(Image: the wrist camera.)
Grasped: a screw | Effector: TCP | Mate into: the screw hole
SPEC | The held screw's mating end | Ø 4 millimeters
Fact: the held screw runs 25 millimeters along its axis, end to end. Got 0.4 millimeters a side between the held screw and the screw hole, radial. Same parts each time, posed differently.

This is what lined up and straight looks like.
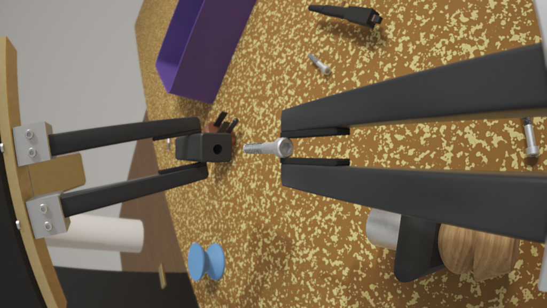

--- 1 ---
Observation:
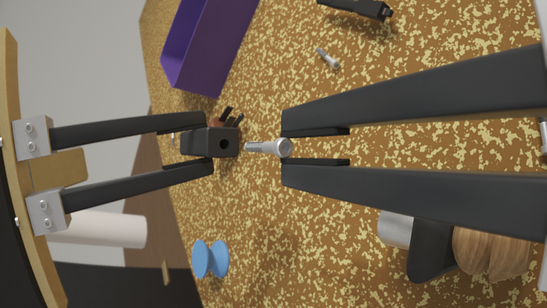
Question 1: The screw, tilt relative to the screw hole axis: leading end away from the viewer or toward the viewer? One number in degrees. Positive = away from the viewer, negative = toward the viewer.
1
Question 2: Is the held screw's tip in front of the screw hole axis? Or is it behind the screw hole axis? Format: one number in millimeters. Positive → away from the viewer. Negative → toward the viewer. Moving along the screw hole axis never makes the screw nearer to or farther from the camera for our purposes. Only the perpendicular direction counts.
0.1

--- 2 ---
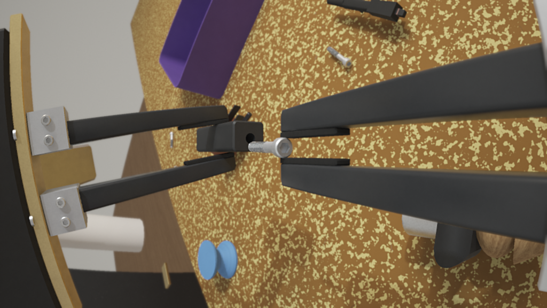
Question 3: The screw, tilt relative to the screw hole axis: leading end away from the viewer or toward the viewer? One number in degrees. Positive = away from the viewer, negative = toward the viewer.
8
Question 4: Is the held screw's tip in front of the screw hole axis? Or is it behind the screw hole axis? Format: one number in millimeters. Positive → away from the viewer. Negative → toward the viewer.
-8.8

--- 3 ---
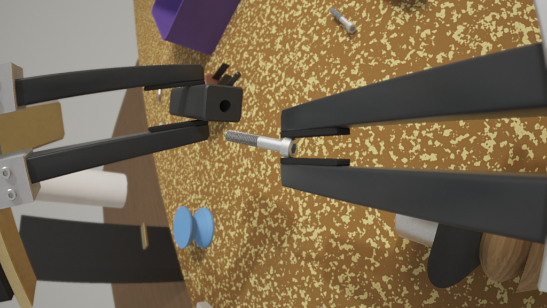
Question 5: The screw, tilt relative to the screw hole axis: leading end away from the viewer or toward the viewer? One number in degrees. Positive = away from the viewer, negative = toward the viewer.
-26
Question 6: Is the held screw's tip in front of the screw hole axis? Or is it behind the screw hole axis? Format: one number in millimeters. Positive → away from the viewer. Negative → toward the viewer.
-0.8

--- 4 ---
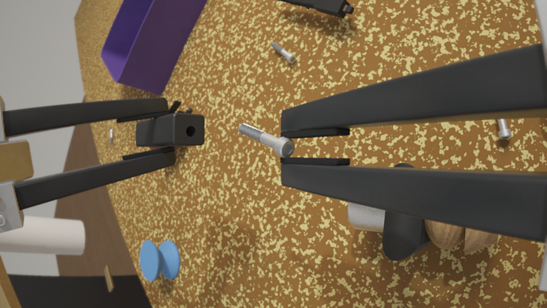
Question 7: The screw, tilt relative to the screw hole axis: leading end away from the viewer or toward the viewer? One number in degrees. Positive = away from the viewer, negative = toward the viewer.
6
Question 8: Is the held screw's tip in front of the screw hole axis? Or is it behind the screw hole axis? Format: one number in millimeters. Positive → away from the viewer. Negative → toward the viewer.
5.9

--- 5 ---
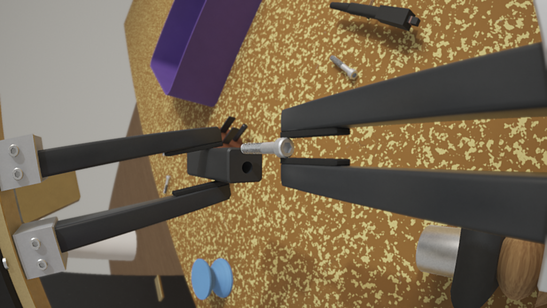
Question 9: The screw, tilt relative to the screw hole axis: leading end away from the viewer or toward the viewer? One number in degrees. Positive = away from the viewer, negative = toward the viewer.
-1
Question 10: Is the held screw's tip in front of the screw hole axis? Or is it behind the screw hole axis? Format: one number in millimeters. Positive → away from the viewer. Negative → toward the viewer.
-3.0

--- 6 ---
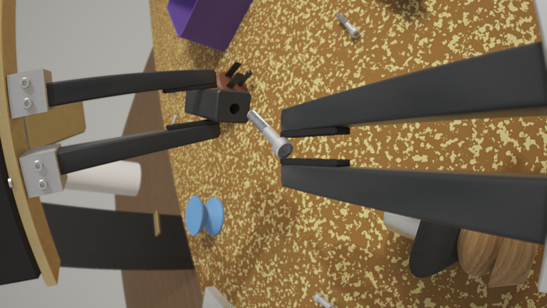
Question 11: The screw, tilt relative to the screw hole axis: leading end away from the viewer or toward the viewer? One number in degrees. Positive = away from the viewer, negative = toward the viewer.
-2
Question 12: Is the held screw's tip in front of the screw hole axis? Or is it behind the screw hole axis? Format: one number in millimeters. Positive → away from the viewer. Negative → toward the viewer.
-0.9

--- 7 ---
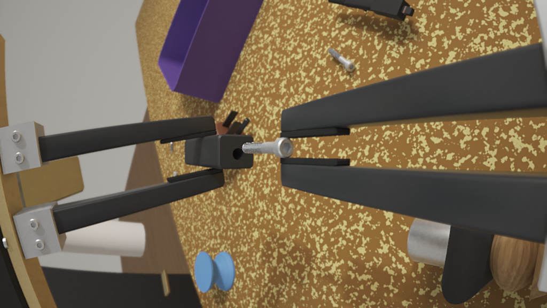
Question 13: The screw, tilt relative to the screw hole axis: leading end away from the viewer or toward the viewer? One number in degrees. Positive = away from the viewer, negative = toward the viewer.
-1
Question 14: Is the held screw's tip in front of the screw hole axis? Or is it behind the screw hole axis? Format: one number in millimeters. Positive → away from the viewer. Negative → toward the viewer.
-0.1
